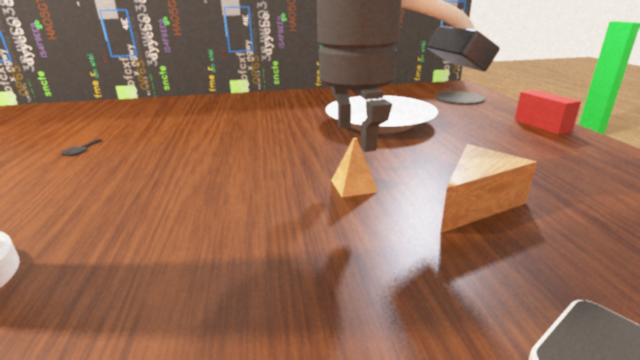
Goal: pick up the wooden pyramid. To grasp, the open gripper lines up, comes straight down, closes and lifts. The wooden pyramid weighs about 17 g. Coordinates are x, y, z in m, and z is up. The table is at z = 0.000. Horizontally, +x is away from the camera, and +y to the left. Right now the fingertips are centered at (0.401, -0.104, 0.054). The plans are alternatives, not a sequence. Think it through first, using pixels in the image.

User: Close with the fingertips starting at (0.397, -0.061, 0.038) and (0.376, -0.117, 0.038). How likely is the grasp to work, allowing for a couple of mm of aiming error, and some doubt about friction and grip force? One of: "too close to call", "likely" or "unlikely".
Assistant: Open fingertips: (311, 153) and (370, 161)
Their height above the table: 0.038 m
Way in: clear.
Between the pads: nothing. They close 0.003 m to the side of it.
Answer: unlikely

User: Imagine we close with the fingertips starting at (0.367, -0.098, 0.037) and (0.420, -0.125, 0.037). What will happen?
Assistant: Open fingertips: (351, 167) and (372, 146)
Their height above the table: 0.037 m
Way in: clear.
The fingers overlap it by 0.013 m from their tips.
They meet a corner or a slope.
That's too steep for friction to hold.
Answer: It slips out as the fingers close.

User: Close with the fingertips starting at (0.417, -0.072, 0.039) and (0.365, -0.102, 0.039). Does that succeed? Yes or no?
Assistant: Open fingertips: (322, 146) and (355, 165)
Their height above the table: 0.039 m
Way in: clear.
Between the pads: nothing. They close 0.006 m to the side of it.
Answer: No
